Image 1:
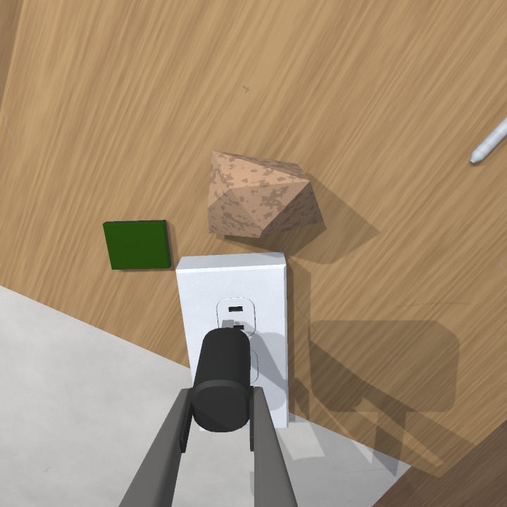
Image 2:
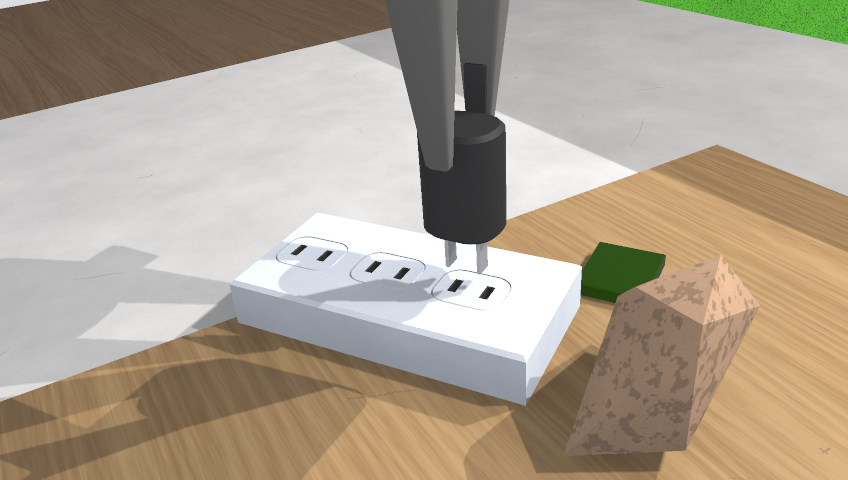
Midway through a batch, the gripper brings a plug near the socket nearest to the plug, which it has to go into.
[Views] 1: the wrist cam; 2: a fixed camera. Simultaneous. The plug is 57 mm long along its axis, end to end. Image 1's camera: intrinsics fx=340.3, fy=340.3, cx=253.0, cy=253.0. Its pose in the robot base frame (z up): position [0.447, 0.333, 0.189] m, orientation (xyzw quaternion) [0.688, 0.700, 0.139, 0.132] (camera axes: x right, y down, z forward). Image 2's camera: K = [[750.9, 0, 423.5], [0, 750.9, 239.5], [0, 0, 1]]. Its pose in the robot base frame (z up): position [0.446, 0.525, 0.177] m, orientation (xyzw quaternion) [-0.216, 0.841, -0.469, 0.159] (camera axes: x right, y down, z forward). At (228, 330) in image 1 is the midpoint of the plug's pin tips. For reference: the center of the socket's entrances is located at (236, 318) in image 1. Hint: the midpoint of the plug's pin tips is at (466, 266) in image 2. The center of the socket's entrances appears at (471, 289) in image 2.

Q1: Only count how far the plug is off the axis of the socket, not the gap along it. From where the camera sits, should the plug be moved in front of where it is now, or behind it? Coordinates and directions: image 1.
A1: in front
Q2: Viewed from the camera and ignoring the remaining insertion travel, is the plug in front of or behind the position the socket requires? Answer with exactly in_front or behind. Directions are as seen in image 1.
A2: behind
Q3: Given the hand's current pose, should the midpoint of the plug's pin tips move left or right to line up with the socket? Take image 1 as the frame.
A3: right
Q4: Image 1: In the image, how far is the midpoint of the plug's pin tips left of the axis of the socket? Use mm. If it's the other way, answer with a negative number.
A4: 3.7
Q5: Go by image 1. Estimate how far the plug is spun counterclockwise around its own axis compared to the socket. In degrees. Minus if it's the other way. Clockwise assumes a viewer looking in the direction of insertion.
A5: -1
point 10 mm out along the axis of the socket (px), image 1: (235, 328)
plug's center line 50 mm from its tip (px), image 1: (221, 397)
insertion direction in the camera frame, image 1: [-0.01, -0.38, 0.93]
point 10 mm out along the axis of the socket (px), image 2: (470, 266)
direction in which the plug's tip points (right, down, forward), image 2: [0.06, 0.86, 0.51]
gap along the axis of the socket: 6.4 mm
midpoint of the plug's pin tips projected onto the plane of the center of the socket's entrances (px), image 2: (467, 281)
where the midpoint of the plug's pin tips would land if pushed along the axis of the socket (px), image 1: (229, 323)
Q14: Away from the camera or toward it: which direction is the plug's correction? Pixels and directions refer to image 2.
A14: Toward the camera.
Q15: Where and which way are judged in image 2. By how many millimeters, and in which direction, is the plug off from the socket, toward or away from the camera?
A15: 5.3 mm away from the camera
